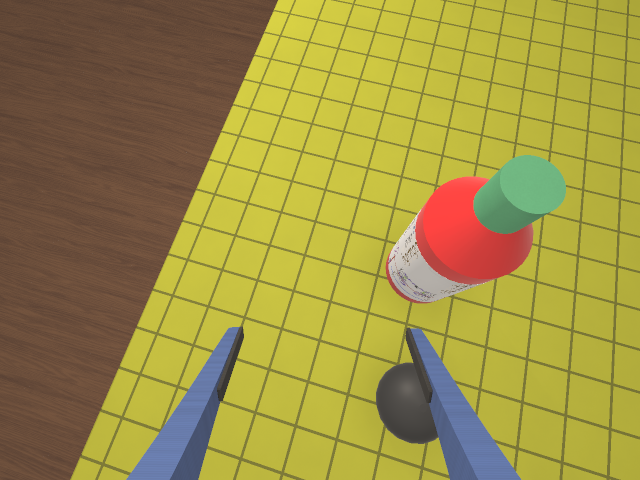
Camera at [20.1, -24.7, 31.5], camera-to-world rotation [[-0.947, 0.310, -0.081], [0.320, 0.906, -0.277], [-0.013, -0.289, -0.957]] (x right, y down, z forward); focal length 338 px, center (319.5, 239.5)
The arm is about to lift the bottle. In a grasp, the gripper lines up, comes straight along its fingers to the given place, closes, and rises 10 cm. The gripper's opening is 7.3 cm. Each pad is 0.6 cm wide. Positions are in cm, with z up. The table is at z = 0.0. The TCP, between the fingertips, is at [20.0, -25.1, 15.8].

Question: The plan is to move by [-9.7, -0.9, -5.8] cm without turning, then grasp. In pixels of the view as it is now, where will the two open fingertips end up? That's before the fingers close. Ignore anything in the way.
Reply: [405, 271] and [519, 271]

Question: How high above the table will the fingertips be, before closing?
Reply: 10.0 cm

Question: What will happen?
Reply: It slips out as the fingers close.

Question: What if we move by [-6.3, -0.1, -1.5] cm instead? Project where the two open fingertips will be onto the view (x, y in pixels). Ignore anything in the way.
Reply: [368, 289] and [512, 290]

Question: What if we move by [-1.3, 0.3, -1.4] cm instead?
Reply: [277, 329] and [426, 330]
